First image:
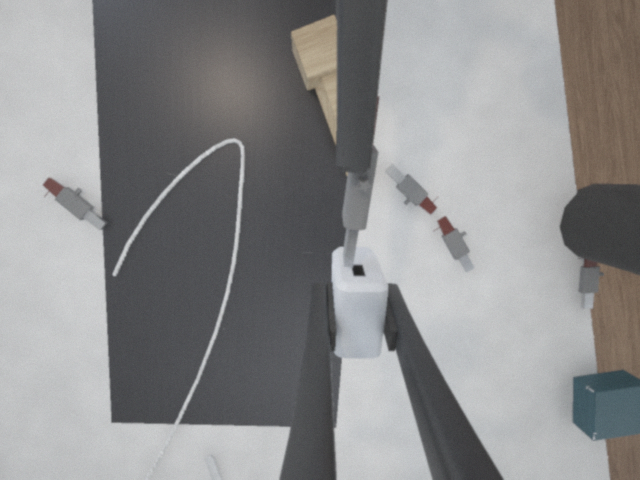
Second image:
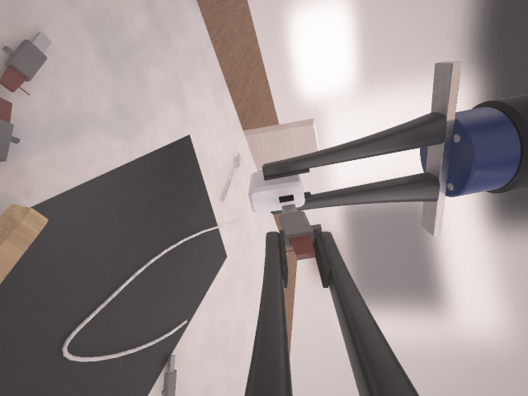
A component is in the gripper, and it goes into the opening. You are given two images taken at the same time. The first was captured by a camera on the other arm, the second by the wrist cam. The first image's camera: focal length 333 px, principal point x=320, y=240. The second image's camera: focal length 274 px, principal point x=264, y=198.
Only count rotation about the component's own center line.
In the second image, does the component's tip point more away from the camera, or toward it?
Away
